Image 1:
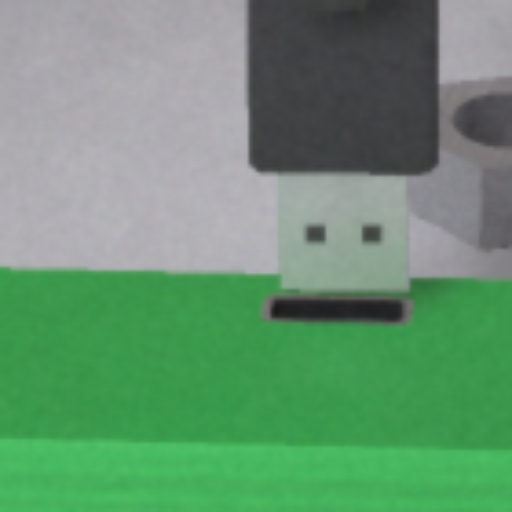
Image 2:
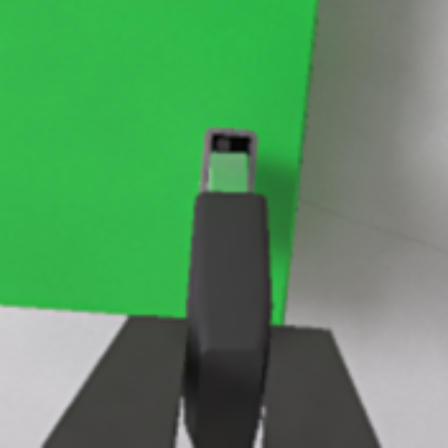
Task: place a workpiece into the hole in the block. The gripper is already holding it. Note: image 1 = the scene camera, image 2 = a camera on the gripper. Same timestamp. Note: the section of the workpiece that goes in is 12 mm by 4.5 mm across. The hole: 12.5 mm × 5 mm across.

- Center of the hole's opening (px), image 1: [337, 310]
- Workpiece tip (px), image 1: [345, 284]
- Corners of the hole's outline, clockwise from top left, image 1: [273, 298], [404, 301], [402, 322], [269, 318]
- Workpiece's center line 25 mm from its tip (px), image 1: [343, 26]
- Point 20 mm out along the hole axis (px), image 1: [338, 109]
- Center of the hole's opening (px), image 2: [227, 177]
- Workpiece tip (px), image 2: [225, 195]
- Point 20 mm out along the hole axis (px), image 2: [216, 278]
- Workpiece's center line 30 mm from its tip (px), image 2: [227, 356]
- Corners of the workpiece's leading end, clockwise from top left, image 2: [210, 151], [247, 153], [240, 237], [203, 236]
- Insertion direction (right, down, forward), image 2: [-0.03, -0.36, 0.93]
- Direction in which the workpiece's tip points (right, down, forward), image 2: [-0.10, -0.35, 0.93]
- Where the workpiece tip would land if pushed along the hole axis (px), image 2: [226, 183]
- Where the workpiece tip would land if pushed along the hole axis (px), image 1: [345, 310]
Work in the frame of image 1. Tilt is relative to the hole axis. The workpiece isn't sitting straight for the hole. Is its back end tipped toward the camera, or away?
Away
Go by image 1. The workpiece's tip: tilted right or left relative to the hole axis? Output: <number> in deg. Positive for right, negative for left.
+1
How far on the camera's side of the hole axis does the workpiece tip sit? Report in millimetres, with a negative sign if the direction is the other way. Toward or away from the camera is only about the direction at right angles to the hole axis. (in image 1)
+0.1
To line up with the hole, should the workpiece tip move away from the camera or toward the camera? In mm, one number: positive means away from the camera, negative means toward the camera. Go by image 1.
+0.1
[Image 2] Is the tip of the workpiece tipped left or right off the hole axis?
Left
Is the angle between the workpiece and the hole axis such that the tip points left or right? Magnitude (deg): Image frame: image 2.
Left, 4 degrees
